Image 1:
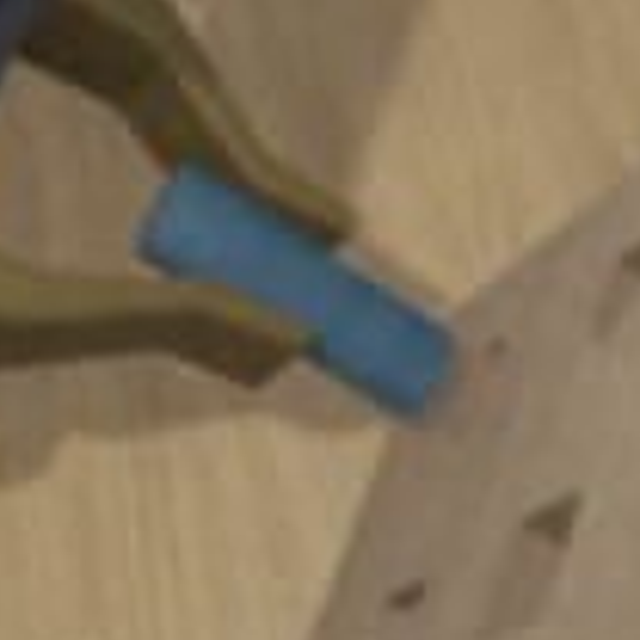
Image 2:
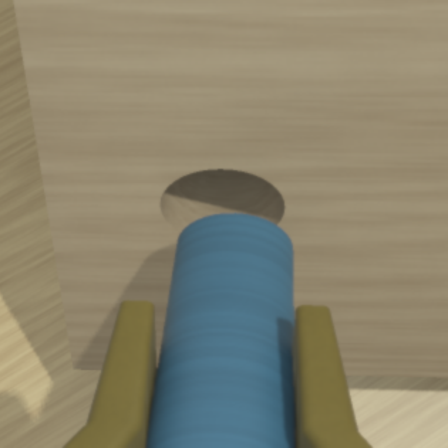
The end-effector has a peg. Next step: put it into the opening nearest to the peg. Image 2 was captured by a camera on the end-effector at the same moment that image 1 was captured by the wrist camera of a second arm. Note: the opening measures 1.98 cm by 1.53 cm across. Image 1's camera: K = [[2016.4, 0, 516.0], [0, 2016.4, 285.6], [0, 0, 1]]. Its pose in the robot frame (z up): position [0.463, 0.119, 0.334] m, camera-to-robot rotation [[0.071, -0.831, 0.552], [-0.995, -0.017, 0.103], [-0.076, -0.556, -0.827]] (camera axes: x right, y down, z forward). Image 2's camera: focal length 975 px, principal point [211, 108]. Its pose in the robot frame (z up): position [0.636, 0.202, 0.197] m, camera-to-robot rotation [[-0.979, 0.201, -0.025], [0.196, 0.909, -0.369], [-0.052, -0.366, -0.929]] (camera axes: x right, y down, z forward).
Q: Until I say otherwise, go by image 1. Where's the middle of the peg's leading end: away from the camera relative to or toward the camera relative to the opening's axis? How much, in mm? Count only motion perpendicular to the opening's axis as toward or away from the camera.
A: Toward, 1 mm
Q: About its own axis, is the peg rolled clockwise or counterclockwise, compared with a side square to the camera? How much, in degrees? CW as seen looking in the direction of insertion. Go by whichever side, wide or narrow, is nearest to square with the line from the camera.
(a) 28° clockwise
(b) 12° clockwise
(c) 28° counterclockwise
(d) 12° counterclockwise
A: c
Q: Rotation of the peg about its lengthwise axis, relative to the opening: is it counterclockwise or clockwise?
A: Clockwise
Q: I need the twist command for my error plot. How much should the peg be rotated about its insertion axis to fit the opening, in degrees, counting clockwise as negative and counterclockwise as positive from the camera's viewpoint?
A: 2°
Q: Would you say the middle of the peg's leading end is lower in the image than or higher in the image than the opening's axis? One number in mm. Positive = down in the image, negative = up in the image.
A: 2
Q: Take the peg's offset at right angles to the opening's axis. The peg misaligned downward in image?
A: Yes
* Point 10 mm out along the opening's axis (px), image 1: [425, 360]
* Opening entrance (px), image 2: [222, 206]
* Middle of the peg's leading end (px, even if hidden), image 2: [234, 246]
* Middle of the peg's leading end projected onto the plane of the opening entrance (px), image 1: [472, 400]
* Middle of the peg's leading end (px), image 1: [426, 374]
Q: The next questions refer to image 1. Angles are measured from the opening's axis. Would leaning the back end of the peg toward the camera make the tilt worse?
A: Yes
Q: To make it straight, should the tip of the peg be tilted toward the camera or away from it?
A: The tip should be tilted 4° toward the camera.
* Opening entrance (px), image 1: [476, 388]
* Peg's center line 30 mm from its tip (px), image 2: [224, 395]
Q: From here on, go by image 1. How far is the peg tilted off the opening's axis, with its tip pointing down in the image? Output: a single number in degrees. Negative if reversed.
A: 3
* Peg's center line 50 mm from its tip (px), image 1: [168, 214]
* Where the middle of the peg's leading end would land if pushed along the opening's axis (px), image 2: [236, 207]
